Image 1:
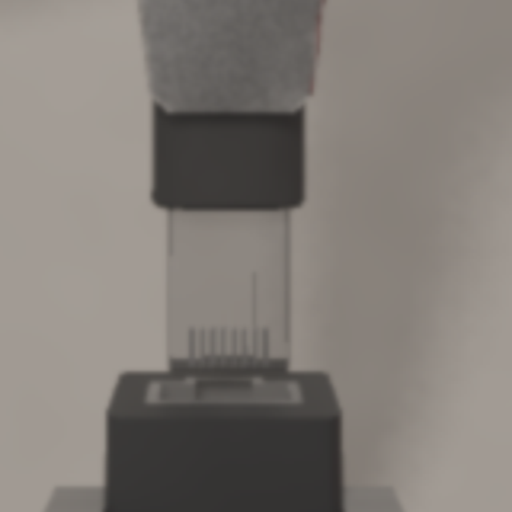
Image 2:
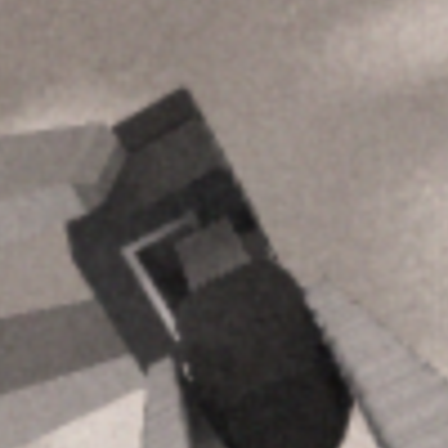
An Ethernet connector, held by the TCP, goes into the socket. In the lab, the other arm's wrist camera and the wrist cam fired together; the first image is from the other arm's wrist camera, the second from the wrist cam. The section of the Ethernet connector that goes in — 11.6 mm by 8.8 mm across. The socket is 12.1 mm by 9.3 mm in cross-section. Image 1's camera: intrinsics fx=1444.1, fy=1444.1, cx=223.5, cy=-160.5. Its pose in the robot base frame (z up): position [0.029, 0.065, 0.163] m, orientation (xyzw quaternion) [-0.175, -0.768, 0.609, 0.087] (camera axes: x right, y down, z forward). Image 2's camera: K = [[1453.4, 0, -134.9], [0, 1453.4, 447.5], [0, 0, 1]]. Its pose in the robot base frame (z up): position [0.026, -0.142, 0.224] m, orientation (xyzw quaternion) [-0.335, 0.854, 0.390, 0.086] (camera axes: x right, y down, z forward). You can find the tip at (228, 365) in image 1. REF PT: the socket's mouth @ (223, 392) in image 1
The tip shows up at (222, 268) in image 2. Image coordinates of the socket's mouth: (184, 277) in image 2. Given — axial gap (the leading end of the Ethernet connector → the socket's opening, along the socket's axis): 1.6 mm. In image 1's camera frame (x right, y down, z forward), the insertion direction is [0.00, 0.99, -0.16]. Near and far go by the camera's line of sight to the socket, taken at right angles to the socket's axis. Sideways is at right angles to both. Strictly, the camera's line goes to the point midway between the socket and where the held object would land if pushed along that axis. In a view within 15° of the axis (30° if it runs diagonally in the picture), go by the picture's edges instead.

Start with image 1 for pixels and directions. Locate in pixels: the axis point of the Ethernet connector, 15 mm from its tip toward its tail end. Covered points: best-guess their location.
(228, 205)
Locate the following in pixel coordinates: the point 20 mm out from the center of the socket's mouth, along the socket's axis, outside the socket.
(223, 172)
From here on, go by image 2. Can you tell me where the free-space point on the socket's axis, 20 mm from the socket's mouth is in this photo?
(213, 359)
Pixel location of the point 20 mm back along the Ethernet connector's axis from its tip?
(256, 350)
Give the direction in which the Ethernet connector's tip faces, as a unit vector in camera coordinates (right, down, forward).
[0.03, -0.53, 0.84]
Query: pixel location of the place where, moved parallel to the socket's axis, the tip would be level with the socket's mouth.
(220, 262)
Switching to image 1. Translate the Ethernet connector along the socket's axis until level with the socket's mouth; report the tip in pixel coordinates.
(228, 382)
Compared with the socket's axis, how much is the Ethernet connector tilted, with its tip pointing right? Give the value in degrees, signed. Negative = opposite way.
0
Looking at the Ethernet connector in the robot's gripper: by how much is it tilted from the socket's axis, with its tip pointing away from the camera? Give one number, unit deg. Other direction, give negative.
0
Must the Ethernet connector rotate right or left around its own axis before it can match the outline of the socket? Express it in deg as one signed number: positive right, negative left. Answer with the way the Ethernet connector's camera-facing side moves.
0
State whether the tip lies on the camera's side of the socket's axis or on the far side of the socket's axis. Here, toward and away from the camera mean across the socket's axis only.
far side
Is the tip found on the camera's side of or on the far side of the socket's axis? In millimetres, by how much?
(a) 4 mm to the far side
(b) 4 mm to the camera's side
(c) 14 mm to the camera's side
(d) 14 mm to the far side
a
